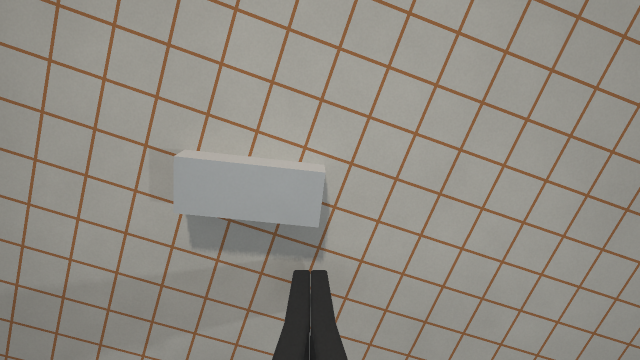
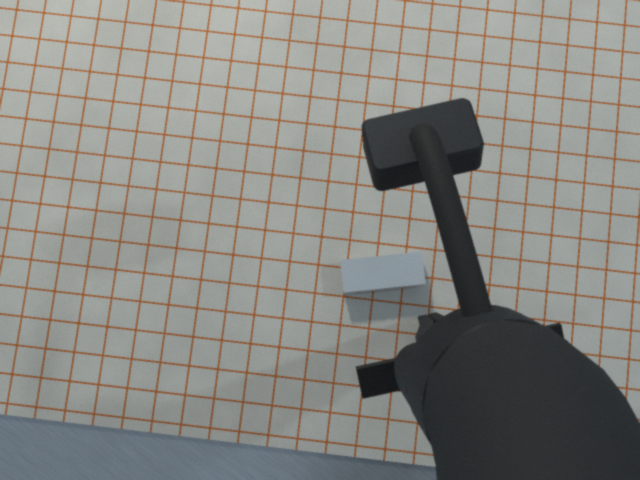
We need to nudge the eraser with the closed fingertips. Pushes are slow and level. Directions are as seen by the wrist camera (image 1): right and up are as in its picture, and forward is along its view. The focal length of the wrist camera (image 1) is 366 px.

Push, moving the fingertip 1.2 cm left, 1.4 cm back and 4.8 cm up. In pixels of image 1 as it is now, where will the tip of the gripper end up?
(275, 171)

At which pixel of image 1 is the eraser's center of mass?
(251, 188)

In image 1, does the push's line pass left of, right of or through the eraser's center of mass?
Right of it

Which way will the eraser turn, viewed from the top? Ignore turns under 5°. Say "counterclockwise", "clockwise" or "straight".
counterclockwise
